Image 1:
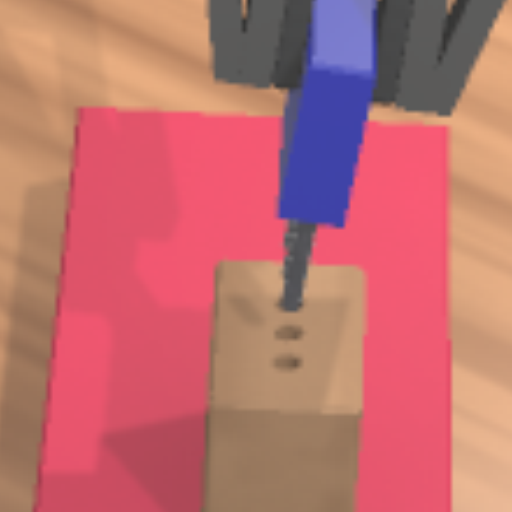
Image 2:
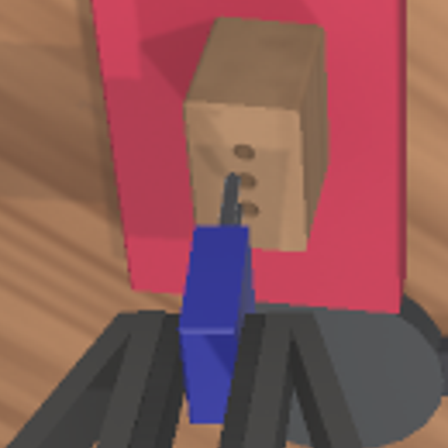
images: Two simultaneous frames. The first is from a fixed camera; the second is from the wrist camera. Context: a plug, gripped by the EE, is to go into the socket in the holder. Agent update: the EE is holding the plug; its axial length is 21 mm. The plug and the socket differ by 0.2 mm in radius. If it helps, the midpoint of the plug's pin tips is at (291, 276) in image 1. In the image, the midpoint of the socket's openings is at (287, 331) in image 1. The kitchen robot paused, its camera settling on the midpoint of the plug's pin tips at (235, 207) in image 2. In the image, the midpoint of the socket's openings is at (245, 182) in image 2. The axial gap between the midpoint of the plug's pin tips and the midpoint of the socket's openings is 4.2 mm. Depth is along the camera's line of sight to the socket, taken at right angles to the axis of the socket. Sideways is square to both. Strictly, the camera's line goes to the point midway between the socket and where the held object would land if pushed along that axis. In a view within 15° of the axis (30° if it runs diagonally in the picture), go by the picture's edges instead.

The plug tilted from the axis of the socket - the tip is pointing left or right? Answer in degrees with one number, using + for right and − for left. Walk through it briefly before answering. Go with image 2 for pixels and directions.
Tip at (235, 207)
20 mm back along its center line: (212, 374)
If it were straight, that would be at (183, 372)
The difference has a component of 28.7 px right
At about 12.5 px/mm, that's 28.7 / 12.5 = 2.3 mm
Its rear end leans asin(2.3 / 20) = 7° that way, so its tip points left
=> -7
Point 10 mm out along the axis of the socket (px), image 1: (295, 210)
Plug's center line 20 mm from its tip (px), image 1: (342, 30)
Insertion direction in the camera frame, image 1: [-0.03, 0.80, 0.60]
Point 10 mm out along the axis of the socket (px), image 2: (221, 257)
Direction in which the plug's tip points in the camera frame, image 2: [-0.07, -0.65, 0.76]
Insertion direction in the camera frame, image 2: [0.05, -0.64, 0.77]
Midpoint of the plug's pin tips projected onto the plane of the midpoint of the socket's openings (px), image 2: (245, 177)
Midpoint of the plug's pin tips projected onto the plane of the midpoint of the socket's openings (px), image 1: (288, 326)
